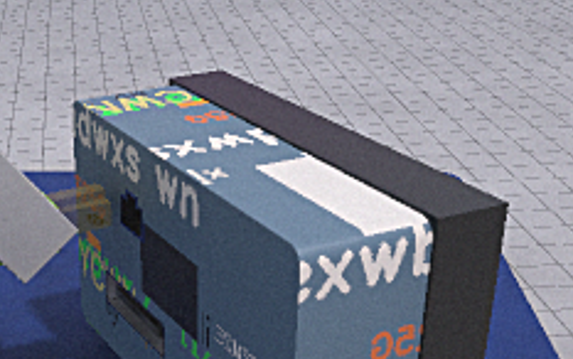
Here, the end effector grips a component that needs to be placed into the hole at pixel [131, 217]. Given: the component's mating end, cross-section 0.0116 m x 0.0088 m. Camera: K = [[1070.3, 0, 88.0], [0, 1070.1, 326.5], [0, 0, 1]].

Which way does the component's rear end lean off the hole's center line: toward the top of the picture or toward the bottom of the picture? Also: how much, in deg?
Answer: Down, 2°
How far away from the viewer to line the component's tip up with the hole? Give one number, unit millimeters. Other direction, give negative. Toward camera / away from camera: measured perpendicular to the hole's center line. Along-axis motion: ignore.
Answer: -12
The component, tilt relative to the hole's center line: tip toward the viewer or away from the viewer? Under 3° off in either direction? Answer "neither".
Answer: neither
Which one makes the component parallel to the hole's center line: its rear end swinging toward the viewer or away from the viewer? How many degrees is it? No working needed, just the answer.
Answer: 0°
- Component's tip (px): x=102, y=206
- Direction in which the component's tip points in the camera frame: [0.92, -0.24, 0.31]
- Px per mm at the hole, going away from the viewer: 1.5
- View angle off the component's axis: 70°
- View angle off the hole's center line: 68°
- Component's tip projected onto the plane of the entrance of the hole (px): x=110, y=204
